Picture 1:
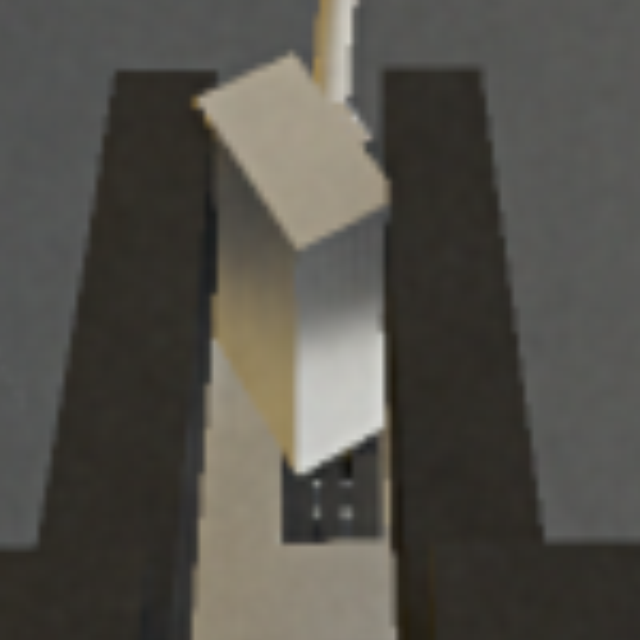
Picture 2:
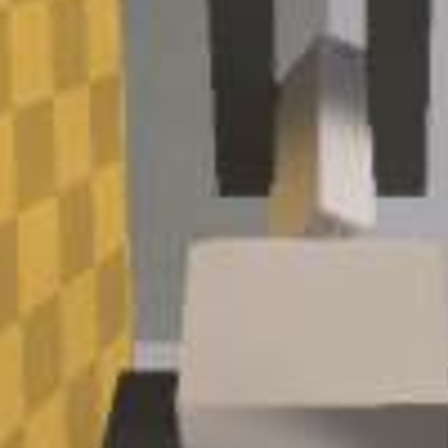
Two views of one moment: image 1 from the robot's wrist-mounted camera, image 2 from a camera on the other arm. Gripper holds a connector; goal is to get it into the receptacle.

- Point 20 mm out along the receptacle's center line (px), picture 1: (333, 309)
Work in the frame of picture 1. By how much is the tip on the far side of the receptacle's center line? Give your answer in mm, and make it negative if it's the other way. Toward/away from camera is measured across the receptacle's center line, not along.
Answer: 0
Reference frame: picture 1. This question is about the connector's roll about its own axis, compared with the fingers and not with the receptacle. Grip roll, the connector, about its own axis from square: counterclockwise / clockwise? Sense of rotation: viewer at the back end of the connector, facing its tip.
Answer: Counterclockwise
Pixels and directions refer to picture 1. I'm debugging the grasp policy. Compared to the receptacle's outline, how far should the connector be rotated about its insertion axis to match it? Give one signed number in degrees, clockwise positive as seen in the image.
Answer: 30°
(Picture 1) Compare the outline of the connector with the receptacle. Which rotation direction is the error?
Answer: Counterclockwise
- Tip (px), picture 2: (320, 245)
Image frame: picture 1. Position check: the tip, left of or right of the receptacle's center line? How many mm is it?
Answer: 3 mm left
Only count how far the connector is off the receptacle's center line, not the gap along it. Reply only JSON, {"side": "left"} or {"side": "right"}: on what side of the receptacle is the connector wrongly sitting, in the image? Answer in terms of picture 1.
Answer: {"side": "left"}
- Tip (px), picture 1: (297, 385)
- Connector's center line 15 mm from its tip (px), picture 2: (320, 151)
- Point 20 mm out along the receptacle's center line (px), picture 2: (342, 183)
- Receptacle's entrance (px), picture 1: (332, 457)
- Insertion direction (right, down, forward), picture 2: [0.00, 0.67, -0.74]
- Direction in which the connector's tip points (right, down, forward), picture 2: [0.00, 0.67, -0.74]
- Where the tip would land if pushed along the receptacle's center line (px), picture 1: (298, 459)
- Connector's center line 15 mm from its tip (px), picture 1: (296, 267)
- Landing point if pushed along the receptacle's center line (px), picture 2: (321, 318)
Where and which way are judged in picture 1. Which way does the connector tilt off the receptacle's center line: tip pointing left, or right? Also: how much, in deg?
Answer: 0 deg
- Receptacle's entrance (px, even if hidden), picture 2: (344, 319)
